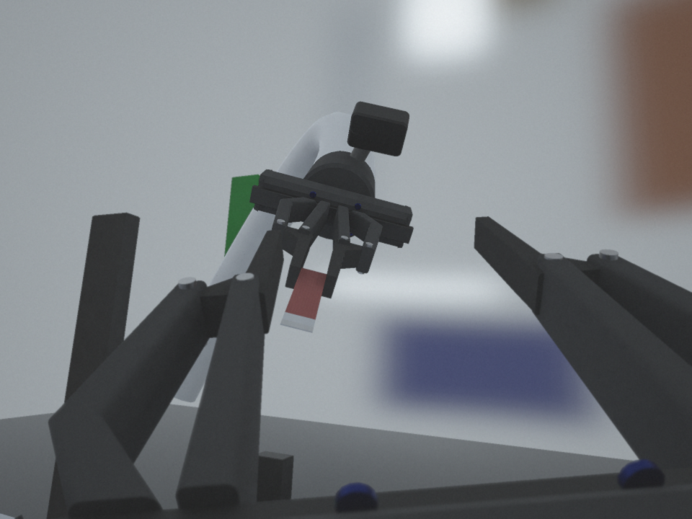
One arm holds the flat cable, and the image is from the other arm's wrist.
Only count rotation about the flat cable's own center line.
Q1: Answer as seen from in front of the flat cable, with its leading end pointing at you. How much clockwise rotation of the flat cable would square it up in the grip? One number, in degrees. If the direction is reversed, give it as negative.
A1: 0
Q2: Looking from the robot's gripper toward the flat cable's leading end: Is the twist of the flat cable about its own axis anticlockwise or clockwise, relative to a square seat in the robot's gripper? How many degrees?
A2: 0 degrees
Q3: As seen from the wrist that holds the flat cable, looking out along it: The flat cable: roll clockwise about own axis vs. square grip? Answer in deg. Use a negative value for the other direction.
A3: 0
